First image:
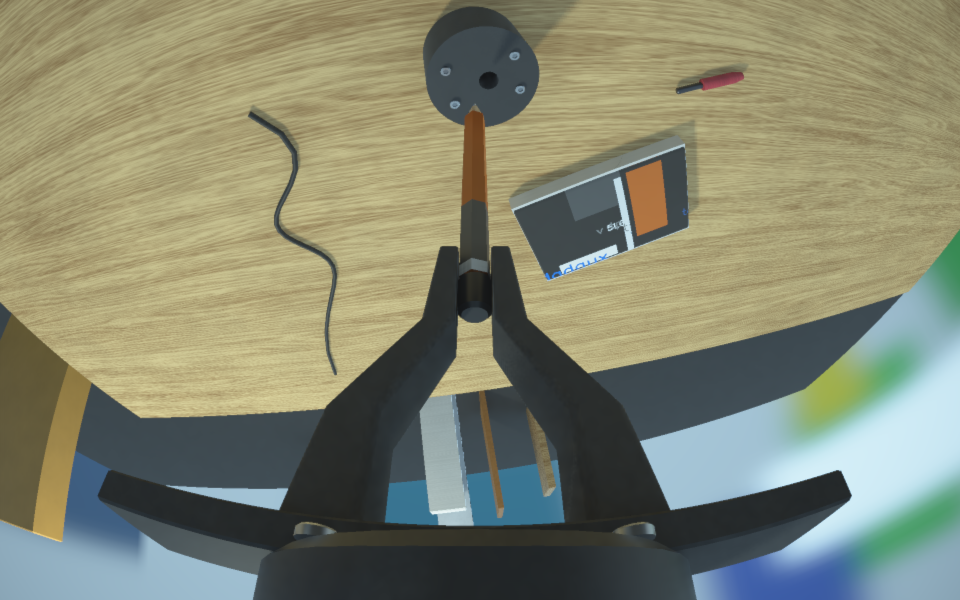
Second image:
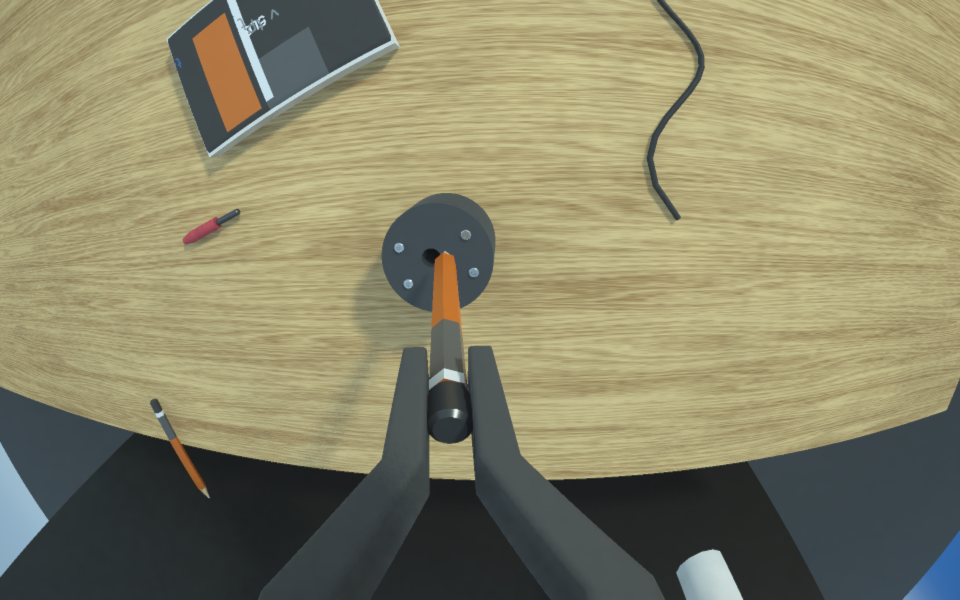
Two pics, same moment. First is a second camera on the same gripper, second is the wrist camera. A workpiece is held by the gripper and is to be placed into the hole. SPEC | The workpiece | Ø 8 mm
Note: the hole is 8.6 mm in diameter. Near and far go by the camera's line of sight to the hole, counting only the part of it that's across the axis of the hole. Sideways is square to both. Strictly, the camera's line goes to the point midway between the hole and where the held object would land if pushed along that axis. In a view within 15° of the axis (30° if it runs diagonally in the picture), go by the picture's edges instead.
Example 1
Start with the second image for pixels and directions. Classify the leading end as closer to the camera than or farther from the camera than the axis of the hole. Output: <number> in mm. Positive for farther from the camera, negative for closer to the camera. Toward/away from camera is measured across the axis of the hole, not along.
-9
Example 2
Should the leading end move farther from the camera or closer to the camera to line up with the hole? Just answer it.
farther
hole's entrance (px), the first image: [488, 80]
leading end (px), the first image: [474, 104]
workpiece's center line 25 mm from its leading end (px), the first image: [474, 133]
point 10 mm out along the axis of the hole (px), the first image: [492, 90]
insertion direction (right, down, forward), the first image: [-0.14, -0.78, 0.61]
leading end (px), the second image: [445, 252]
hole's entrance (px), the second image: [431, 258]
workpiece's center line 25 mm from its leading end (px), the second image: [445, 273]
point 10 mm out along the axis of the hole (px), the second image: [427, 264]
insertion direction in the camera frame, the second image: [0.07, -0.34, 0.94]
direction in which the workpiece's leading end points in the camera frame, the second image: [-0.07, -0.37, 0.93]
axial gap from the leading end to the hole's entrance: 11 mm
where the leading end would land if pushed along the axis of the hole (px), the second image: [448, 245]
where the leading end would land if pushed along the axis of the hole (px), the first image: [471, 92]
